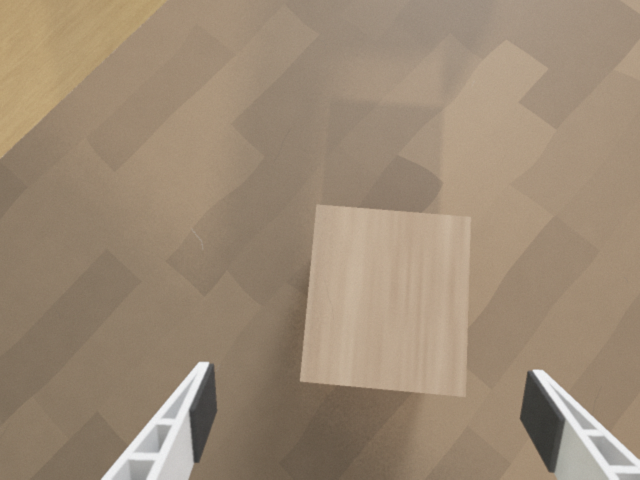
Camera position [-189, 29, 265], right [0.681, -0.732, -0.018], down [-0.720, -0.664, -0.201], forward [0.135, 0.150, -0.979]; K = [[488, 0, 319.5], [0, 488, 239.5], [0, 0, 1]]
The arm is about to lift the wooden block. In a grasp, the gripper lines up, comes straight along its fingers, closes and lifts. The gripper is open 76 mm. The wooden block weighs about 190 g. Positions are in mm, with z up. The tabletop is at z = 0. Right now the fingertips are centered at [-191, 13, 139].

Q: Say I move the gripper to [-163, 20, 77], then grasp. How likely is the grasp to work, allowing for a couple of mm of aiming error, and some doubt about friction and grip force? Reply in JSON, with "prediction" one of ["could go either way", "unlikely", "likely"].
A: {"prediction": "could go either way"}
